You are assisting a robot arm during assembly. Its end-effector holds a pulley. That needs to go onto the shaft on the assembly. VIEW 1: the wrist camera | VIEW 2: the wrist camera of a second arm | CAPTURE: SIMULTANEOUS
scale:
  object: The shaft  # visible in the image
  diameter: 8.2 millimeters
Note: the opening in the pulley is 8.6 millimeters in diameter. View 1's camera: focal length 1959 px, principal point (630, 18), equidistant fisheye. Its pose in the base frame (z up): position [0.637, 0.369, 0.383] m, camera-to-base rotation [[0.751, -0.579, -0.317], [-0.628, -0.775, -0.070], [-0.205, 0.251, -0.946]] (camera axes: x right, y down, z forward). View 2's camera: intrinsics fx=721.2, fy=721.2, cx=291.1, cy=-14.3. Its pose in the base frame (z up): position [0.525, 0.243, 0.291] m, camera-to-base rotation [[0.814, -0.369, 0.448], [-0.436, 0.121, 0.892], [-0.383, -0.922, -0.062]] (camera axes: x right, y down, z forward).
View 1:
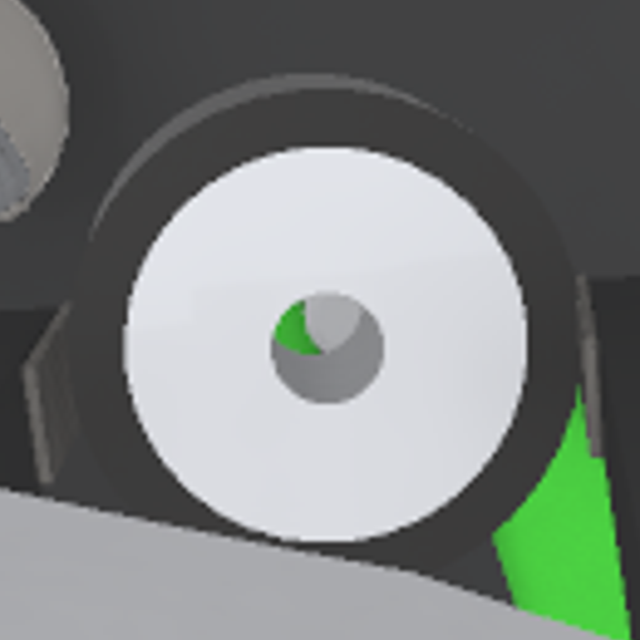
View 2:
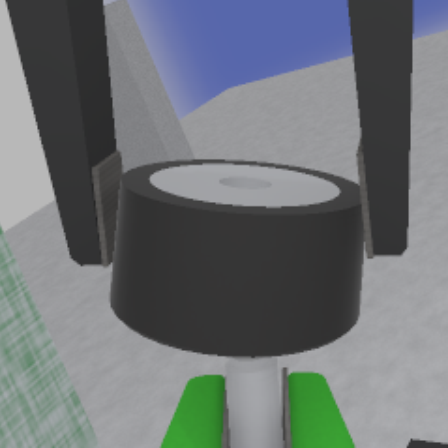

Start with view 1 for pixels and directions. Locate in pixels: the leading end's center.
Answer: (311, 304)

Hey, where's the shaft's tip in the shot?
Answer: (348, 316)

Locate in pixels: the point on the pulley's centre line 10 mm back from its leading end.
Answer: (319, 326)

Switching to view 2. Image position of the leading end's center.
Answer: (235, 303)

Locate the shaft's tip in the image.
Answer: (250, 353)

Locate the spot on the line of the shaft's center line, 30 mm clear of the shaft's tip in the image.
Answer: (236, 156)

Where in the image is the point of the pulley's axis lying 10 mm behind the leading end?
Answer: (240, 239)

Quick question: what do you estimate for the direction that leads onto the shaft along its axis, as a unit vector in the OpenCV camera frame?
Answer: [0.08, 0.99, -0.10]

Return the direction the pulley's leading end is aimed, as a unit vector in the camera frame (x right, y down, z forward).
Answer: [-0.08, 0.99, -0.06]

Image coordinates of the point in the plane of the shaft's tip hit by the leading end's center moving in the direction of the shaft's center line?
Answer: (238, 347)

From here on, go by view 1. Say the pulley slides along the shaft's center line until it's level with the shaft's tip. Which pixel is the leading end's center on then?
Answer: (318, 291)

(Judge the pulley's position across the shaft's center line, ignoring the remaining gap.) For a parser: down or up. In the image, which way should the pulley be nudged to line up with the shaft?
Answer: down

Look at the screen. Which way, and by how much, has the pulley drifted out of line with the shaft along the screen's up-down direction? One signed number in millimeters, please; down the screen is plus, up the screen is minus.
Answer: -2 mm

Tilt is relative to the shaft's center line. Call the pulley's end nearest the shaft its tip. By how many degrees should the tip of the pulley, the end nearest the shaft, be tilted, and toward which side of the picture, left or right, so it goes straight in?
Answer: 9° to the right

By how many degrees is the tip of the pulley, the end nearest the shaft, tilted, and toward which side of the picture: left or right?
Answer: 9° to the left

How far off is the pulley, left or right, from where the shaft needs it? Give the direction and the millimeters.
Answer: 3 mm left

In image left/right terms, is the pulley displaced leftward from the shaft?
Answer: Yes

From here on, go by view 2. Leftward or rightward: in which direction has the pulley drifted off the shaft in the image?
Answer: Leftward

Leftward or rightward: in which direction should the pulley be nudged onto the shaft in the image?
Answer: Rightward

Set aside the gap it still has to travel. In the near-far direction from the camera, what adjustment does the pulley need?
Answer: Move it nearer the camera.

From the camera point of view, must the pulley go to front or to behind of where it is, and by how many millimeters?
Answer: To front, 3 mm
